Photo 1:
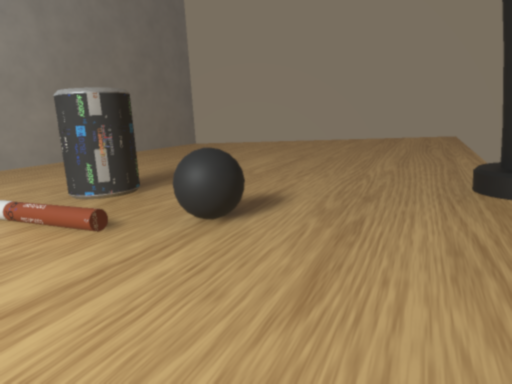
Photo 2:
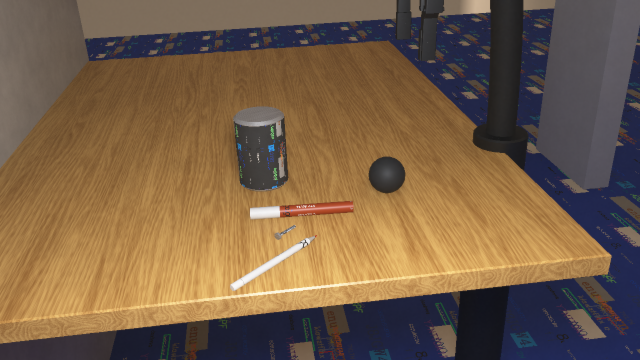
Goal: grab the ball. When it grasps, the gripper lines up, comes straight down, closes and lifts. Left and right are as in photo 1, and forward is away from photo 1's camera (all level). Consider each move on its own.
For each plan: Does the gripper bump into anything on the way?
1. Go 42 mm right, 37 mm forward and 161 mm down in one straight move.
No
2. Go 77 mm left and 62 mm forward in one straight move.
No
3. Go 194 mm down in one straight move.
Yes
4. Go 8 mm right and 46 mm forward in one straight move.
No
